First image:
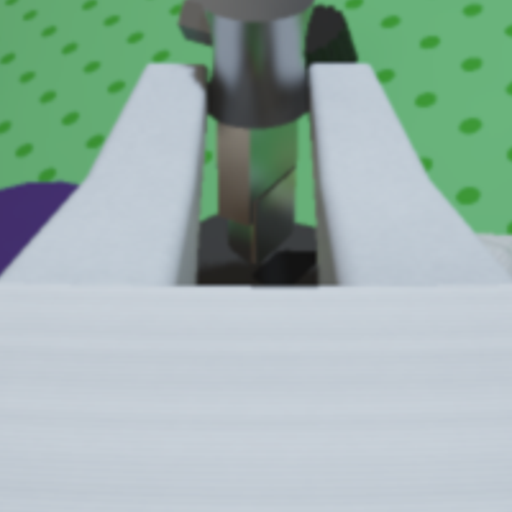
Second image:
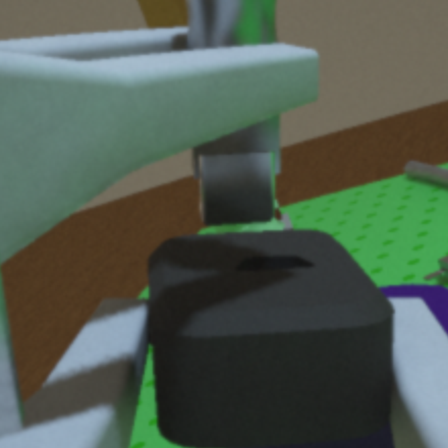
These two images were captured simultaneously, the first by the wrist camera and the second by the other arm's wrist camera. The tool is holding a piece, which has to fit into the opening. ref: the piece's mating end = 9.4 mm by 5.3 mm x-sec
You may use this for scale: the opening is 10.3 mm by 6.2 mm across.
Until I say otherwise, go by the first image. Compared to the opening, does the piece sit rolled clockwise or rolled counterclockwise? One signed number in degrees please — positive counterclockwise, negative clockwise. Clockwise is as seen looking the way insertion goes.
1.0
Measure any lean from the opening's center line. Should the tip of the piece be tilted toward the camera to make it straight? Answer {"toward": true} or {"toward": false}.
{"toward": true}
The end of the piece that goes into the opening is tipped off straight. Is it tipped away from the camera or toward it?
away
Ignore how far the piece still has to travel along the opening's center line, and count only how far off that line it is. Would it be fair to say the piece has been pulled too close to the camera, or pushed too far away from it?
pulled
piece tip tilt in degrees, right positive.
-6.1
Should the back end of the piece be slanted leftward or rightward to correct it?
It should be slanted leftward.
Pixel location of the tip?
(258, 243)
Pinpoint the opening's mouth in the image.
(285, 268)
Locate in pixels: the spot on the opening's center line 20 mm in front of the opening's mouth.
(268, 124)
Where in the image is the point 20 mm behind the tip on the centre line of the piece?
(258, 96)
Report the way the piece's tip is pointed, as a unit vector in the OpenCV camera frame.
[0.00, 0.89, 0.46]
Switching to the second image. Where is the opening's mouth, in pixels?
(273, 262)
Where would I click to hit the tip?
(236, 217)
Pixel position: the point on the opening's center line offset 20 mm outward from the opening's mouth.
(270, 109)
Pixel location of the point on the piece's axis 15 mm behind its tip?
(233, 103)
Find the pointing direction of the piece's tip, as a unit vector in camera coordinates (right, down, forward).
[0.01, 0.88, 0.48]
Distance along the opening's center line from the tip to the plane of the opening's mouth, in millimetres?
6.2 mm
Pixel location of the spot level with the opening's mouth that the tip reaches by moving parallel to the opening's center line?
(237, 264)
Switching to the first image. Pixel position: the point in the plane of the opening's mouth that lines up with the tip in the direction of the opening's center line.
(263, 286)
